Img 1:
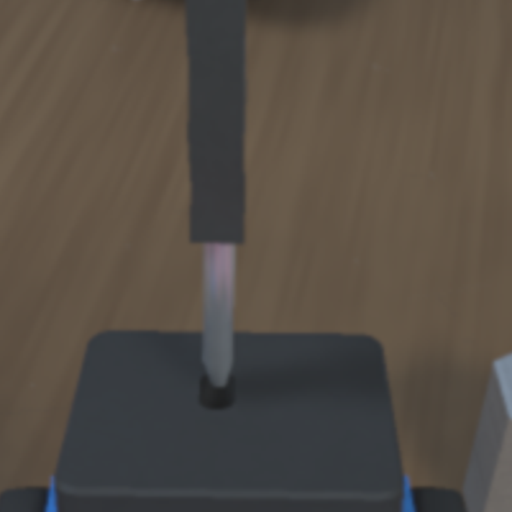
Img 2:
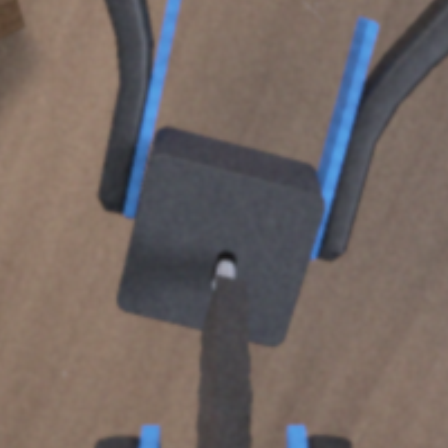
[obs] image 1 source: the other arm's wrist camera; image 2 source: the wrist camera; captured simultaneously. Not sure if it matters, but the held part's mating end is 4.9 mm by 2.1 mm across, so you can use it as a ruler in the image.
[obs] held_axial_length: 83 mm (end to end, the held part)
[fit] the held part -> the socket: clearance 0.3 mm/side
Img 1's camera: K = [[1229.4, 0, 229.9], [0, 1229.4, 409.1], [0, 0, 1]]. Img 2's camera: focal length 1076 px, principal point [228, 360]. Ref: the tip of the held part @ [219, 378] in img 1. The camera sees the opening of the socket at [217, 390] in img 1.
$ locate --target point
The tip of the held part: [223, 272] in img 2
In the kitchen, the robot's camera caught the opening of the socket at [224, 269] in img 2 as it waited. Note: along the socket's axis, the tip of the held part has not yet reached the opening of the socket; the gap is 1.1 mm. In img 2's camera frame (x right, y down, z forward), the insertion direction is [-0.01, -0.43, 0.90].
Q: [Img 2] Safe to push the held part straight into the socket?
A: Yes. It's lined up and straight, so push it straight in.
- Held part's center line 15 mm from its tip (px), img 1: [218, 196]
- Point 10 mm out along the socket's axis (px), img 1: [217, 274]
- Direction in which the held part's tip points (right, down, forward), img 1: [0.00, 0.84, 0.54]
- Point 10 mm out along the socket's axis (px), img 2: [224, 296]
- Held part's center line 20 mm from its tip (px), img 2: [223, 331]
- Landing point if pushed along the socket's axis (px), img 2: [223, 269]
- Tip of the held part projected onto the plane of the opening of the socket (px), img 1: [219, 390]
